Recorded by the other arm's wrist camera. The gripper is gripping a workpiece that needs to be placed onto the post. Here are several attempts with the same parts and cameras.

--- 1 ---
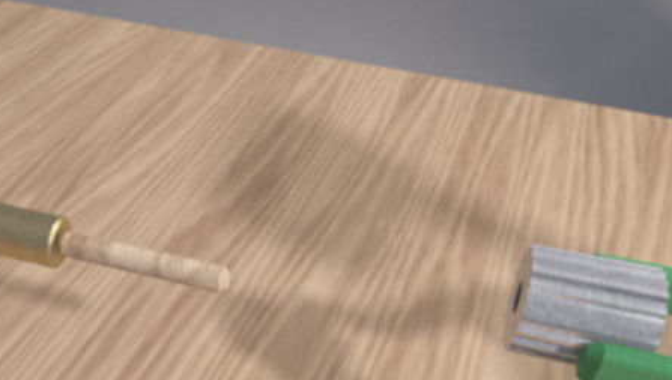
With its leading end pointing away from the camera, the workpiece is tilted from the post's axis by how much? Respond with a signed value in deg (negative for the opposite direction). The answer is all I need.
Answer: 0
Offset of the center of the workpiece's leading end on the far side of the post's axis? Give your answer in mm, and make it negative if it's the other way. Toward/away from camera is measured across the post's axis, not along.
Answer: -7

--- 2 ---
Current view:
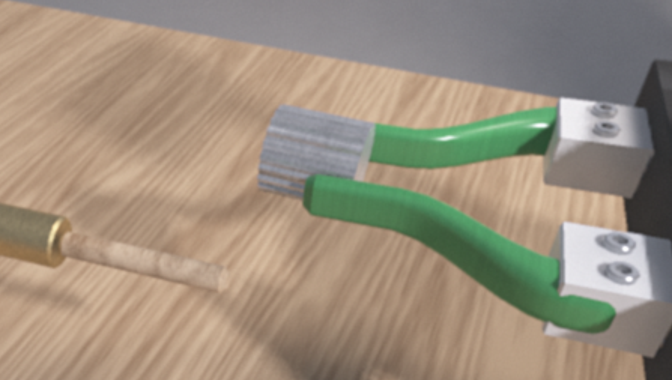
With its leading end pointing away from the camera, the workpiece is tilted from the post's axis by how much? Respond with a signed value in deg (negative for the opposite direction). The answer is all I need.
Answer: 2
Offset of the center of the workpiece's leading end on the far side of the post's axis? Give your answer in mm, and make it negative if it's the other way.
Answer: 13

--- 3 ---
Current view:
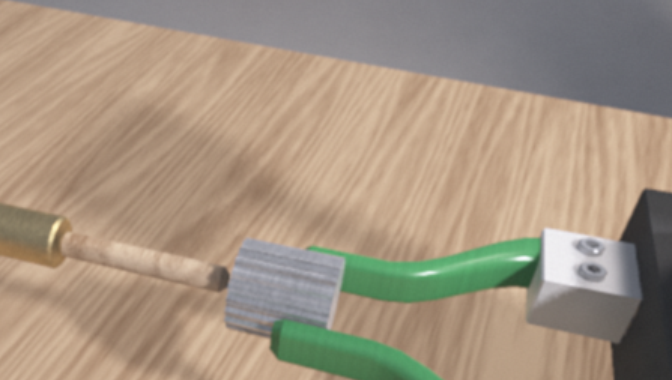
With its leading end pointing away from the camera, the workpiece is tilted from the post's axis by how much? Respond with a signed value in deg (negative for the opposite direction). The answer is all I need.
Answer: 0
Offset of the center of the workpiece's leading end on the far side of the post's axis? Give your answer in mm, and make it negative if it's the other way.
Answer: 0

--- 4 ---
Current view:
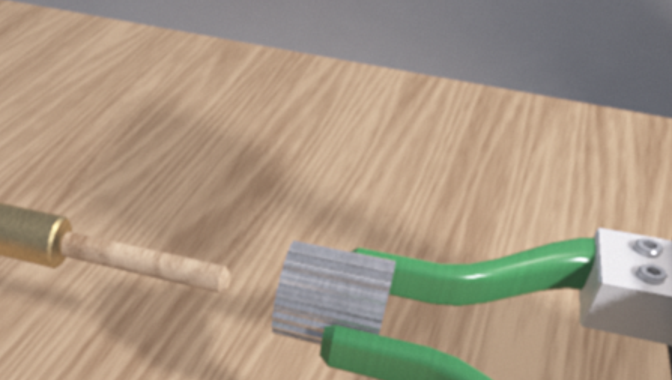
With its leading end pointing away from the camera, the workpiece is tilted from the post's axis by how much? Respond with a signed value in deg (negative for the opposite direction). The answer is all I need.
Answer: 0
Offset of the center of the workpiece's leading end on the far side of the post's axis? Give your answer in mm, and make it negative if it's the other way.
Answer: -1

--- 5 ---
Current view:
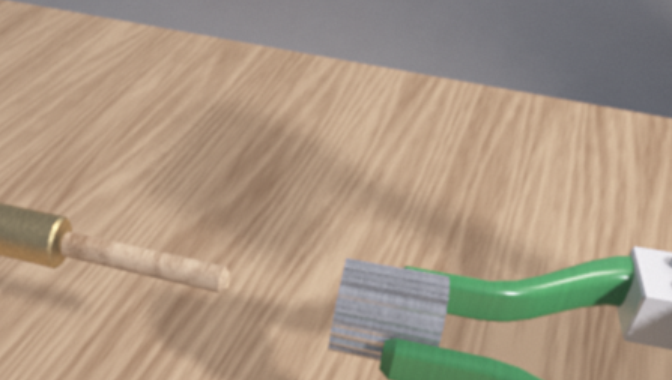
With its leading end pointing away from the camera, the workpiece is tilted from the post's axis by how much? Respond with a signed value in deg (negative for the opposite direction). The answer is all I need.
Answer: -2
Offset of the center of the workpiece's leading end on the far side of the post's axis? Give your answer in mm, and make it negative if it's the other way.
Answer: 6

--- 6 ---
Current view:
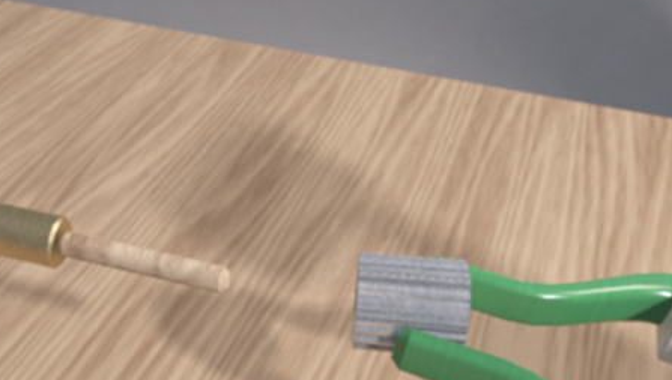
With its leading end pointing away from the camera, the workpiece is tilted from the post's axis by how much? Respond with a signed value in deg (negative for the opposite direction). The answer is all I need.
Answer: -3
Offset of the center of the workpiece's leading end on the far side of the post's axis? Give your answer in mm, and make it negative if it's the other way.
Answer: 4

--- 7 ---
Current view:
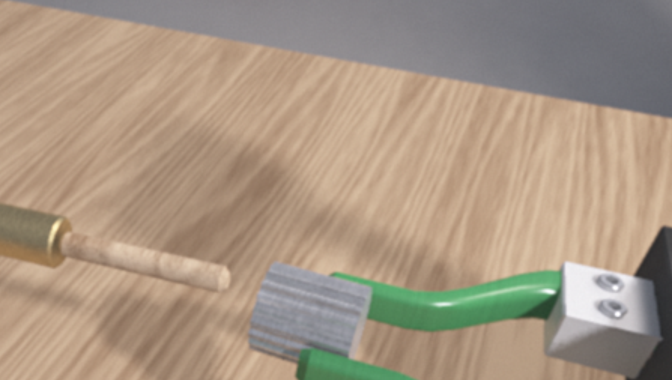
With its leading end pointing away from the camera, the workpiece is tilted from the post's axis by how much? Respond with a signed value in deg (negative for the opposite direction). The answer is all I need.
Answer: 3
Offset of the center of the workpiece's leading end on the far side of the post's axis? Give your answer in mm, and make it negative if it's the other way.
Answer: 4

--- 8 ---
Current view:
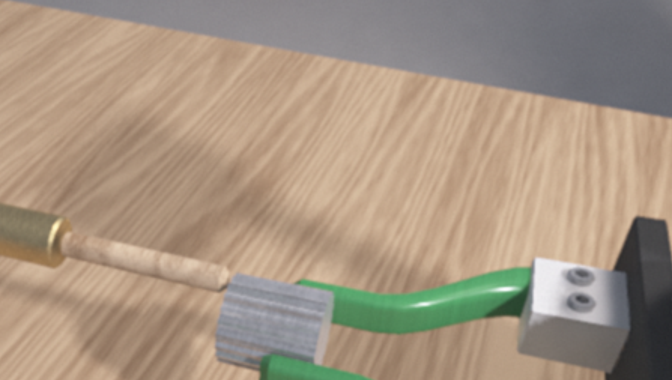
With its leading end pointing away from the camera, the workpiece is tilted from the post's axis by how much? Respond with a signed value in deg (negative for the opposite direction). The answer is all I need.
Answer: 2
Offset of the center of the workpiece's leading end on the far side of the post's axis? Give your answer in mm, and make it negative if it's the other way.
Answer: 3
